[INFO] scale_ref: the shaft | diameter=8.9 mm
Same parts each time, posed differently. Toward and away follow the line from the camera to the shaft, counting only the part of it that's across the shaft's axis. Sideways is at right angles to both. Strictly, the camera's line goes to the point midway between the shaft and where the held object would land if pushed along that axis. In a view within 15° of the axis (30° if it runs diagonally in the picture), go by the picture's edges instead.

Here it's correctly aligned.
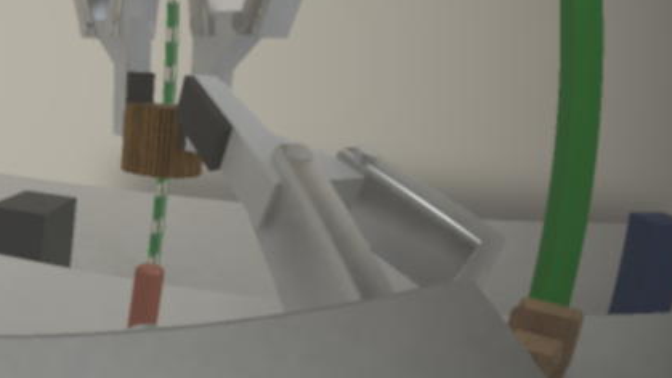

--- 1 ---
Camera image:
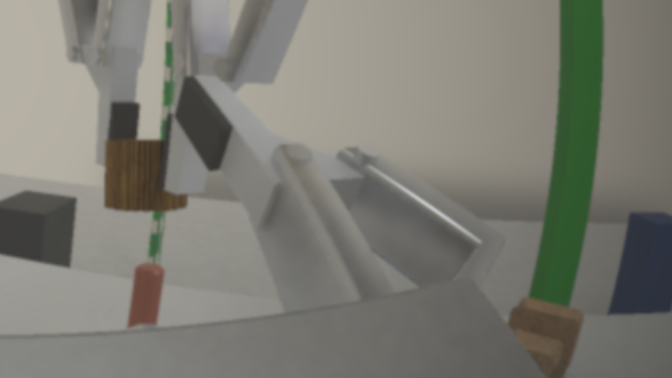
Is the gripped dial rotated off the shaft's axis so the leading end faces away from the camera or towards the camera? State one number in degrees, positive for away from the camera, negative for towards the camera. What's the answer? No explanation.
-5.5

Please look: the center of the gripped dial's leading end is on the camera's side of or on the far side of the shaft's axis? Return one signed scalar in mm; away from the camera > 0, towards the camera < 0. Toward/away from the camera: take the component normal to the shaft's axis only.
-5

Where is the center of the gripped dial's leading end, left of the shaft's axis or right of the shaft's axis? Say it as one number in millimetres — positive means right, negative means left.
-3

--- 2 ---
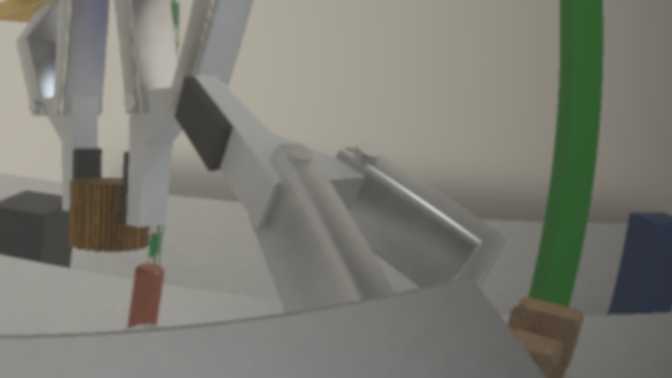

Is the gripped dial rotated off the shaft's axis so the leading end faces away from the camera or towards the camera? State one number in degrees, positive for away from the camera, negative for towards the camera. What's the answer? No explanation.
-5.2

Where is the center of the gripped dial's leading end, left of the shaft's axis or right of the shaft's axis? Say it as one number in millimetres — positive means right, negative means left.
-13

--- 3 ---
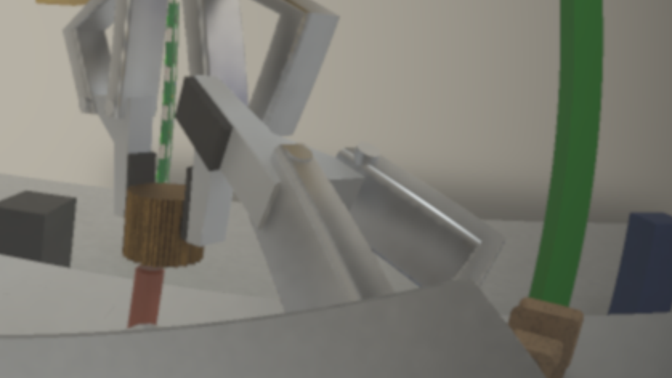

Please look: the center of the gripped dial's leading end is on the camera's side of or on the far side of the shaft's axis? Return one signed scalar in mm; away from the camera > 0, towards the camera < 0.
-4

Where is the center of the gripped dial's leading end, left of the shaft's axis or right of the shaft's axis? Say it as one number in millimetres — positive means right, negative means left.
3
